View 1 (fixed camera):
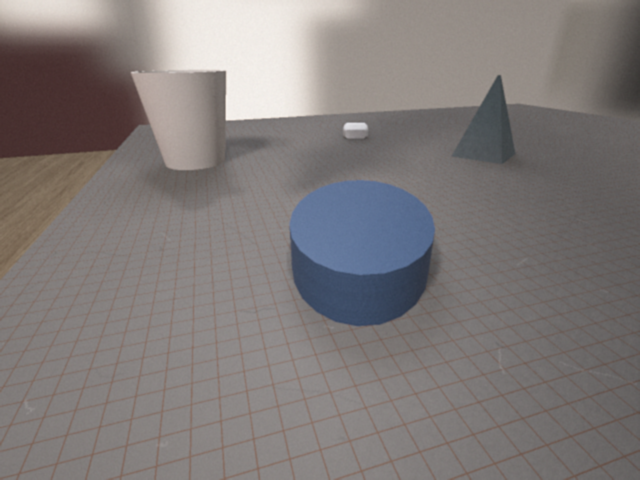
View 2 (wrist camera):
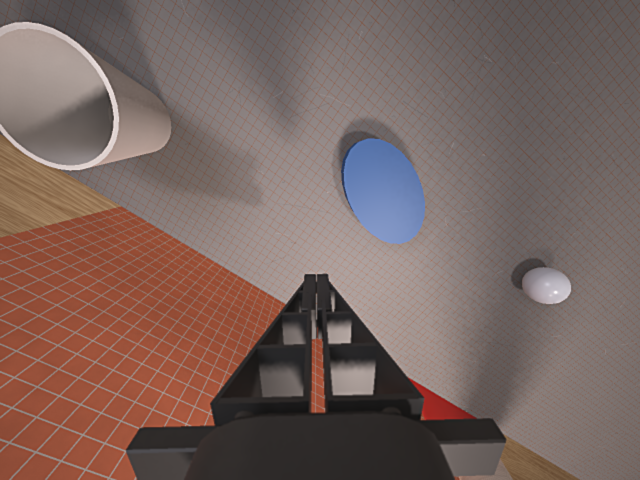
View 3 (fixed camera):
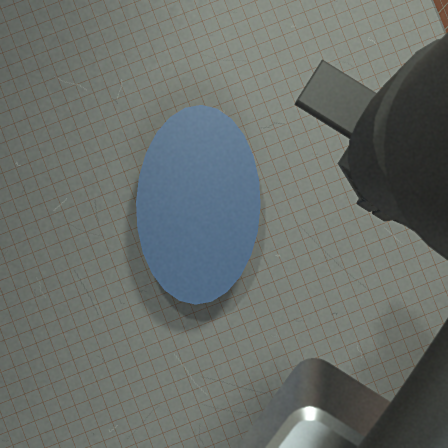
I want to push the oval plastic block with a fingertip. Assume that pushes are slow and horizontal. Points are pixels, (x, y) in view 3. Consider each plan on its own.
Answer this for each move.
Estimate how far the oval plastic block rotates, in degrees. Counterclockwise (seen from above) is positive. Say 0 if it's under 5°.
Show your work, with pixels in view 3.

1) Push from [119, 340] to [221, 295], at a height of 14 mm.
Center of mass: [199, 205]
Looking along the push, its line passes 50 mm right of the center of mass.
Pushing on the right turns it counterclockwise.
Answer: 20

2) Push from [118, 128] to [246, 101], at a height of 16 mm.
Center of mass: [199, 205]
Looking along the push, its line passes 51 mm left of the center of mass.
Pushing on the left turns it clockwise.
Answer: -29

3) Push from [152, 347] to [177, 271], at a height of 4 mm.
Center of mass: [199, 205]
The line of the push goes through the center of mass.
That leaves almost no lever to turn it.
Answer: 0

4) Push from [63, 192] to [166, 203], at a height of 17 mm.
Center of mass: [199, 205]
Looking along the push, its line passes 1 mm right of the center of mass.
That leaves almost no lever to turn it.
Answer: 0
